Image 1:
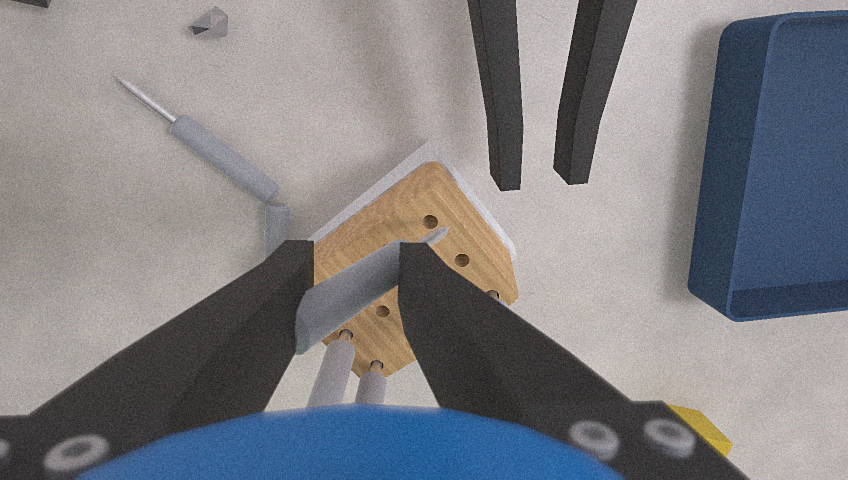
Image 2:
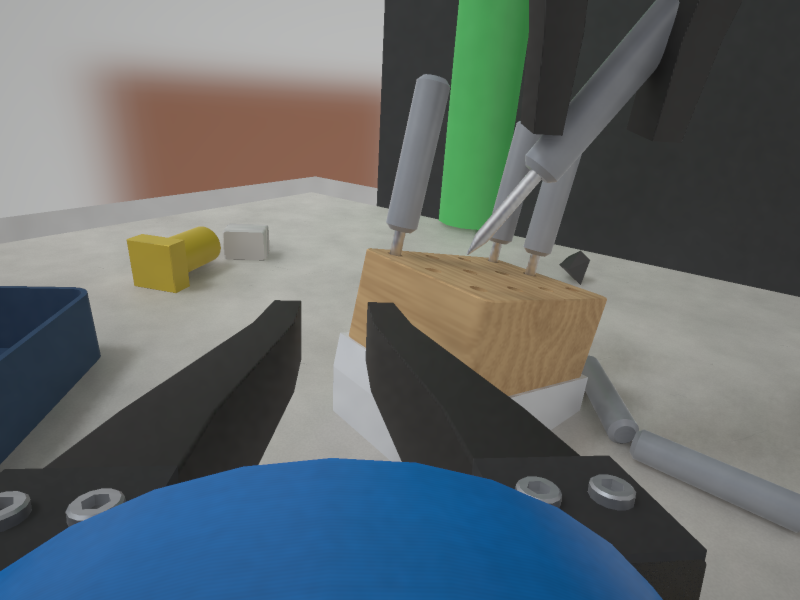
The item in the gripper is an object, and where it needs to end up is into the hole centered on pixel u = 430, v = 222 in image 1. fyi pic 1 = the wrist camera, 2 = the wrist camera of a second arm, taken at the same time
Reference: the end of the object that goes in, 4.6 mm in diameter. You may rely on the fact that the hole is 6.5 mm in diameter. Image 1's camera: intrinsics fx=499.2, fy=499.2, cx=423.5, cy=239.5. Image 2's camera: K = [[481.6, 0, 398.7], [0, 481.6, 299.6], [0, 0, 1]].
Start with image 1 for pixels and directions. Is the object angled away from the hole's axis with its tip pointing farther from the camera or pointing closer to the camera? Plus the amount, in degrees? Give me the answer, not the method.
farther, 5°
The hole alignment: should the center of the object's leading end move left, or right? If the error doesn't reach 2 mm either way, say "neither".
left
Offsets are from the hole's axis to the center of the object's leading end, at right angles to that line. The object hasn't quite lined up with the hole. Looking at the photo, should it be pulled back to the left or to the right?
It should be pulled back to the left.
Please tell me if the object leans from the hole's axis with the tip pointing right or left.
right
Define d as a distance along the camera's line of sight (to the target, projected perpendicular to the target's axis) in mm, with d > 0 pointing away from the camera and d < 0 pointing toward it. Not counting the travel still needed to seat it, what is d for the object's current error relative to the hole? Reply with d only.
-3.1
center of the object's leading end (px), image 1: x=448, y=227
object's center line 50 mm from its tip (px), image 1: x=377, y=273
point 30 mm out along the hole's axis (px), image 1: x=426, y=256
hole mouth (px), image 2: x=478, y=289
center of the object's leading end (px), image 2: x=467, y=254
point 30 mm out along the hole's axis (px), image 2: x=502, y=202
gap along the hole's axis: 11.1 mm
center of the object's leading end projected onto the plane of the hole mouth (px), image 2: x=458, y=286
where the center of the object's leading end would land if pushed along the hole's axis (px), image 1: x=449, y=216
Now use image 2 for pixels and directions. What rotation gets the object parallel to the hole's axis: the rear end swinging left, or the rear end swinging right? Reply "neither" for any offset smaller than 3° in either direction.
left
